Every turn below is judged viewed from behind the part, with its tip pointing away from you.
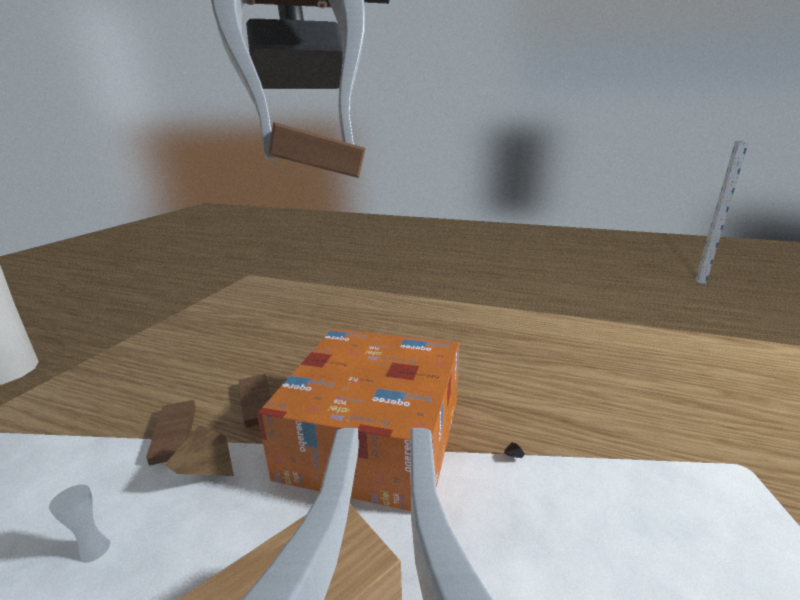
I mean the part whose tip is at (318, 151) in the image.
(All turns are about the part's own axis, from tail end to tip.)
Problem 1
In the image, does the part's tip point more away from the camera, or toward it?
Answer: toward

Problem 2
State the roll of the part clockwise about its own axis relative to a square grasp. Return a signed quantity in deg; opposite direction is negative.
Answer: -17
